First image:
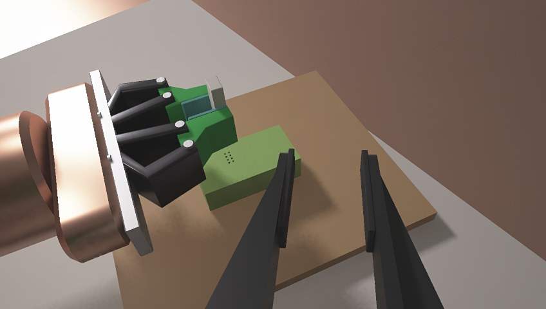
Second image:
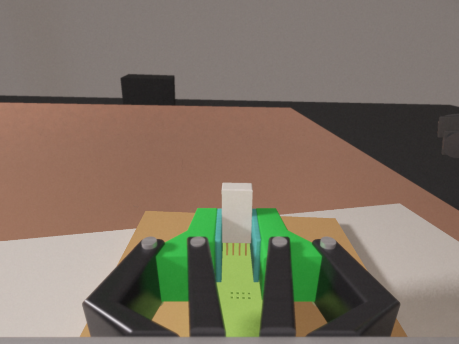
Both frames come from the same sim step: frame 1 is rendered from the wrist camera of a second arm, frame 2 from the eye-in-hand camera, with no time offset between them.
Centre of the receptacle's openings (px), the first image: [229, 157]
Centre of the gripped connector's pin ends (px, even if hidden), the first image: [223, 127]
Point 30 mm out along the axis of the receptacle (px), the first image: [221, 121]
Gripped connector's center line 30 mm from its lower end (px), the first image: [213, 83]
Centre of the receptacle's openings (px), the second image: [240, 295]
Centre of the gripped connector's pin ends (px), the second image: [236, 252]
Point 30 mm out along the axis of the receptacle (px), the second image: [245, 238]
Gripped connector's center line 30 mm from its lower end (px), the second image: [237, 187]
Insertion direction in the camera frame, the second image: [-0.04, 0.92, 0.39]
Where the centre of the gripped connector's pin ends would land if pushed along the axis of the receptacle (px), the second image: [233, 293]
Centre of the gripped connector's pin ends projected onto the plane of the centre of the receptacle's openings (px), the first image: [228, 153]
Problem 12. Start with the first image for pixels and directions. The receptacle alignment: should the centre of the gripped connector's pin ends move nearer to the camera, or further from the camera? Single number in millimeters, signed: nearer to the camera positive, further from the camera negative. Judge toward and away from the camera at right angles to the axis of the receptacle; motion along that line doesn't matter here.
3.2
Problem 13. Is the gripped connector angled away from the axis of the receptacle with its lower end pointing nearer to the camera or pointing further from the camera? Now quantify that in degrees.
Nearer, 2 degrees
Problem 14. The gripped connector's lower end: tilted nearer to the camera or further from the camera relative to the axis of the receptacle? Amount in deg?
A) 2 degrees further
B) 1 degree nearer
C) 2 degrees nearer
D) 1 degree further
C
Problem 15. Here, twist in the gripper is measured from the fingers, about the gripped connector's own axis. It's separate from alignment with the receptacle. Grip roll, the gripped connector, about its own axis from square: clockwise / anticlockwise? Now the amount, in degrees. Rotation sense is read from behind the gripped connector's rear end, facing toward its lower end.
Clockwise, 2 degrees
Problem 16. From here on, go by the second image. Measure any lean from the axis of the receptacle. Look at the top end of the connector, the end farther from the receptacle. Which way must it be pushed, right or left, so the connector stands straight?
Right
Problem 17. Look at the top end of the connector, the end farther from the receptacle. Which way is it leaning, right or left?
Left
